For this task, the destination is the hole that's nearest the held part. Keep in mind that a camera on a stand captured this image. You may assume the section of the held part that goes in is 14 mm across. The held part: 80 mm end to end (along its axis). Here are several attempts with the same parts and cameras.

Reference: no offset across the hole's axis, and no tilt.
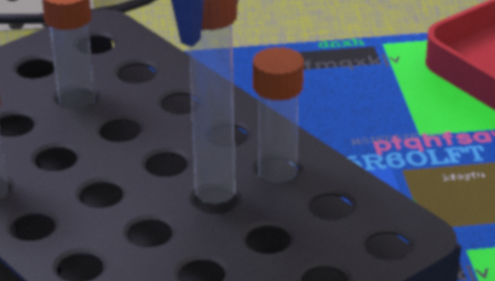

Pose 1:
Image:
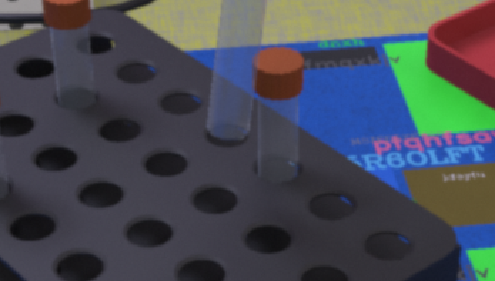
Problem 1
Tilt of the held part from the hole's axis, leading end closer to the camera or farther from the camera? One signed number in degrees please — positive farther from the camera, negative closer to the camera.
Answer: -4

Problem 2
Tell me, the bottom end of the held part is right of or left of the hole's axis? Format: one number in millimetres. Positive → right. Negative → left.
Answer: 5

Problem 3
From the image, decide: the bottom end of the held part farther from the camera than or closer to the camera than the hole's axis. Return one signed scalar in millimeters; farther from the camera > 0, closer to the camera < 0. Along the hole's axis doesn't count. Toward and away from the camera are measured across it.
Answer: -2

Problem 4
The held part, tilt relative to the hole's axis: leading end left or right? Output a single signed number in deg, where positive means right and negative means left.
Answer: -8

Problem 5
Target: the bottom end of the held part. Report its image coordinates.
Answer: [227, 131]

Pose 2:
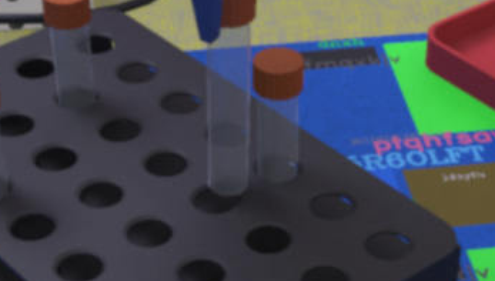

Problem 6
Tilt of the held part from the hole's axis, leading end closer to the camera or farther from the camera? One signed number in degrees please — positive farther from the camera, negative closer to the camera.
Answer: 2

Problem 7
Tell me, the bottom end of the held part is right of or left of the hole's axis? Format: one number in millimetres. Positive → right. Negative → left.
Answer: 5

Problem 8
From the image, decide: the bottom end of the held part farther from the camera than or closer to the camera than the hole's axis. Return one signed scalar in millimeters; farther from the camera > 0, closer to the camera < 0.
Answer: 7

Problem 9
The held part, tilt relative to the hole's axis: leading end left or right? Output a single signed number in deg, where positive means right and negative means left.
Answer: -1

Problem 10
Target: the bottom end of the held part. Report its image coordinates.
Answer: [228, 185]

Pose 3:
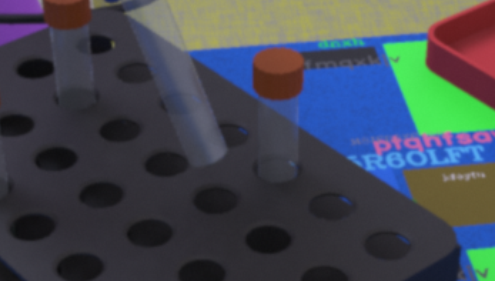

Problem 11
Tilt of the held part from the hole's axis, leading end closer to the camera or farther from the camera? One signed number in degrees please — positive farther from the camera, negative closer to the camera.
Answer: -11

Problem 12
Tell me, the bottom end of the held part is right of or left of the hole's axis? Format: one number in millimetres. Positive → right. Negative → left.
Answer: -2

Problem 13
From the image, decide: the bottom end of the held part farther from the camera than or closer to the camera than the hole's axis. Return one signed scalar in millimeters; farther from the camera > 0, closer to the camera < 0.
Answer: 6

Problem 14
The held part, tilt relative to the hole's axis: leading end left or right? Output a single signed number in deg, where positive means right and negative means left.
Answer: 19

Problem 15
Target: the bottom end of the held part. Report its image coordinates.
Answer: [209, 158]
